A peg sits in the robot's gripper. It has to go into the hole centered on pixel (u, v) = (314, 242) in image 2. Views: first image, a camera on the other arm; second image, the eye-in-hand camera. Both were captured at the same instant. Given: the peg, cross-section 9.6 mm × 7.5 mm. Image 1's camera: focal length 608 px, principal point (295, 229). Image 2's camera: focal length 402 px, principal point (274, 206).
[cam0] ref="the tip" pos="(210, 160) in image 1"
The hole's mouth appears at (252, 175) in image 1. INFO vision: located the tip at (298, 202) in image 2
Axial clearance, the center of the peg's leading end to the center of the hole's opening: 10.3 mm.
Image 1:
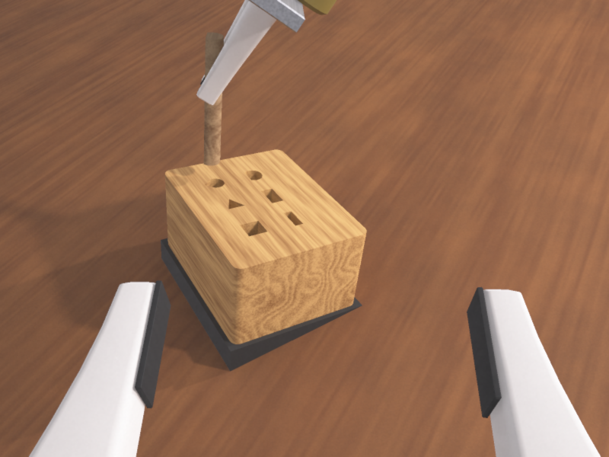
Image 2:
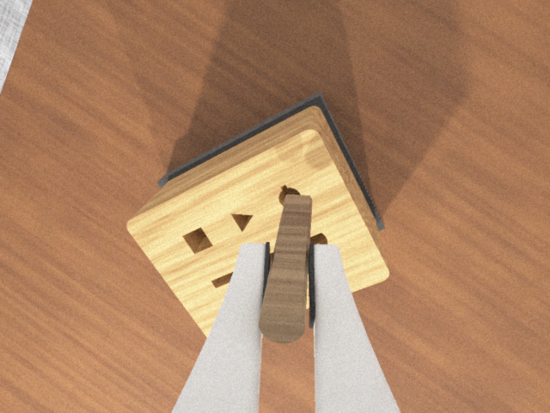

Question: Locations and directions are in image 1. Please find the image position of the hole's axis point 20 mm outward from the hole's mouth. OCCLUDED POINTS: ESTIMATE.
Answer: (254, 140)
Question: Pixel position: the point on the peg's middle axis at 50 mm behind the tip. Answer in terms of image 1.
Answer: (212, 61)
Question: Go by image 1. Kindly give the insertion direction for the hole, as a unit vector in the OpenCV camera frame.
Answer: [-0.09, 0.81, 0.58]
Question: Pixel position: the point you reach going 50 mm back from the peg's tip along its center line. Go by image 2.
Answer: (286, 291)
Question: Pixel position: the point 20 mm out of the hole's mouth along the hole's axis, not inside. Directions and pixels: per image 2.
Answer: (313, 271)
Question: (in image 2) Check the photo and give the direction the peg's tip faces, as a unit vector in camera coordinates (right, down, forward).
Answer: [0.11, -0.42, 0.90]
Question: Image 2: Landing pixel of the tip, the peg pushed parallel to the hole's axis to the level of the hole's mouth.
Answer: (300, 190)
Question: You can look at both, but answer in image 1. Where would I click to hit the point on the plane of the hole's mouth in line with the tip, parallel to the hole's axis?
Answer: (210, 178)
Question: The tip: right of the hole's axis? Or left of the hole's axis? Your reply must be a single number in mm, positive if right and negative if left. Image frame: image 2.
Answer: -7
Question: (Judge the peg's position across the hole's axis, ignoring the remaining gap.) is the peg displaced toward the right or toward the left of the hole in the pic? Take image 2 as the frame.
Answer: toward the left
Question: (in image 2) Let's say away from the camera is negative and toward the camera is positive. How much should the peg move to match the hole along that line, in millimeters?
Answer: -21 mm
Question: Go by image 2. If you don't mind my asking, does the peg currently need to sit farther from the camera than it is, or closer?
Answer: farther
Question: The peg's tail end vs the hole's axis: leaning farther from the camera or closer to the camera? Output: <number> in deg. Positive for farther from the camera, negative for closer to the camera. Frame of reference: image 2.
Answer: 1
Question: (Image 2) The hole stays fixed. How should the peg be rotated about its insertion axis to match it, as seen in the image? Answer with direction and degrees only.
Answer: counterclockwise 29 degrees
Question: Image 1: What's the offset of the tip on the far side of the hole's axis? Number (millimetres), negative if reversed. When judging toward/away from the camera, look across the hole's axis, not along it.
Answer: -5
